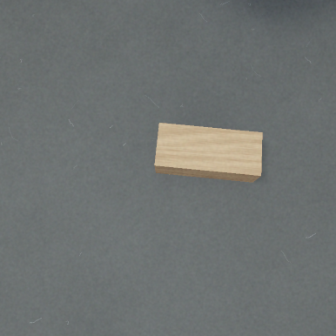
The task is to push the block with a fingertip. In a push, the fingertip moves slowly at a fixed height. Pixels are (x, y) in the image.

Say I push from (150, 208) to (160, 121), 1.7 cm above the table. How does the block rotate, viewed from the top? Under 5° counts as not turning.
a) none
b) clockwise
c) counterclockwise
b
